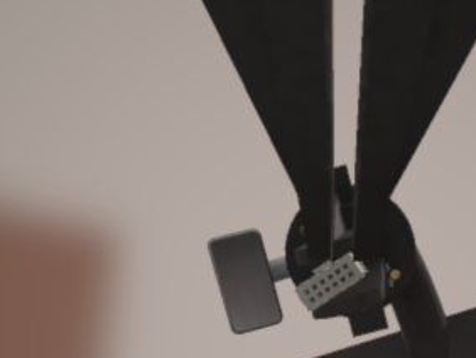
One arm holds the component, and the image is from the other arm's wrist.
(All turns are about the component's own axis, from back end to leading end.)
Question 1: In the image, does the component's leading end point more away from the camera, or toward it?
toward

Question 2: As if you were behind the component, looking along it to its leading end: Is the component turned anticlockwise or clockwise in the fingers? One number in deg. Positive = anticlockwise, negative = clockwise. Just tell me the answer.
-19
